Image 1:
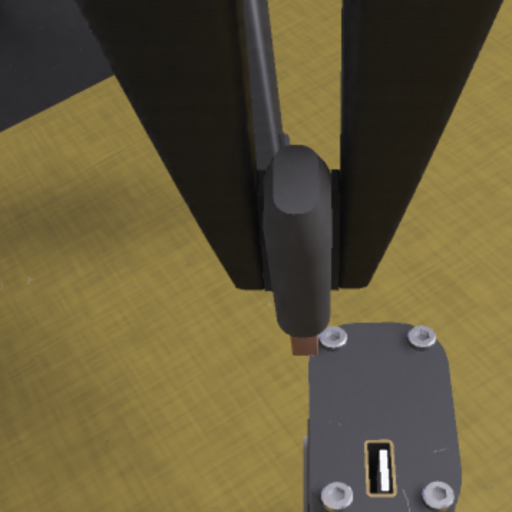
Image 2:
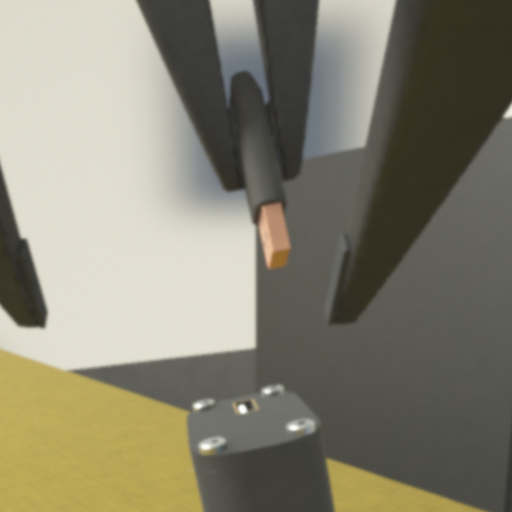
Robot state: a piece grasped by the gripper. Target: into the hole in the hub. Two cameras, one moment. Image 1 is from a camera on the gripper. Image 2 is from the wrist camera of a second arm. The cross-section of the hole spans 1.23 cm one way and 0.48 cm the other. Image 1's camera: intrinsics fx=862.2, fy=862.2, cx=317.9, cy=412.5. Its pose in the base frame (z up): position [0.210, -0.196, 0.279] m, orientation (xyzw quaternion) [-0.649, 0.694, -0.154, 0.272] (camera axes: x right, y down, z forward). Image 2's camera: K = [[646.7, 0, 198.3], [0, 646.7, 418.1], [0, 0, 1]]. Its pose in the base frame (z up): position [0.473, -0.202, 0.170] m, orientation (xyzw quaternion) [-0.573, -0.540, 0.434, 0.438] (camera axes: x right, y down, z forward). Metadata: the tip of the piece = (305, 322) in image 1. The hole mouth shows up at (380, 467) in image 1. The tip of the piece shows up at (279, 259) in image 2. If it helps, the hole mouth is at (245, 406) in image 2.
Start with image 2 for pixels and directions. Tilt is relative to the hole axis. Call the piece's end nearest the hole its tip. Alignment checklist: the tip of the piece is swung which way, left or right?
right
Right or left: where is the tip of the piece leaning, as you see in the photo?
right
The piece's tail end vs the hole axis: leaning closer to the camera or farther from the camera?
farther
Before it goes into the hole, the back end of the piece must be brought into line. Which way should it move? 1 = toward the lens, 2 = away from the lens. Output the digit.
1
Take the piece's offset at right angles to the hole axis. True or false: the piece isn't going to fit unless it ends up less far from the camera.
False
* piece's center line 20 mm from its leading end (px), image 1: (302, 275)
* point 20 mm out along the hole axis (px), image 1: (386, 410)
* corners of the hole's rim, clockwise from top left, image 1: (367, 442), (390, 442), (393, 494), (369, 494)
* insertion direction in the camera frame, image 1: [0.00, 0.58, 0.82]
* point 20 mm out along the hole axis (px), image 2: (231, 334)
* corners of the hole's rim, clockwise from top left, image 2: (234, 403), (251, 399), (256, 409), (239, 413)
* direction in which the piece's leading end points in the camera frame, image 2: [0.19, 0.97, -0.12]
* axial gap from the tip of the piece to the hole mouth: 36.6 mm
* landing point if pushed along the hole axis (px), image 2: (303, 400)
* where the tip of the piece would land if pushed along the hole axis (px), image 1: (306, 439)
